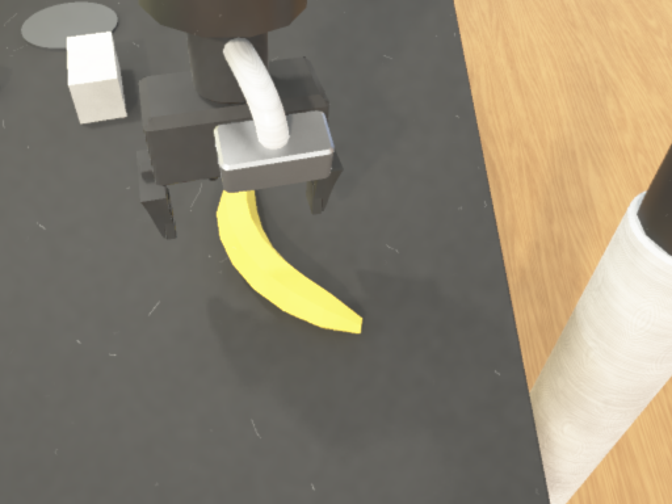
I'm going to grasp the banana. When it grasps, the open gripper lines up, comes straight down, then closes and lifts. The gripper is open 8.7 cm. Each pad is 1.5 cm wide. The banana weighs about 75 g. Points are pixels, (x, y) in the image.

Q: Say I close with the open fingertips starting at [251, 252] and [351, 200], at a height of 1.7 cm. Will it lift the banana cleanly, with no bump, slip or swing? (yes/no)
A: no
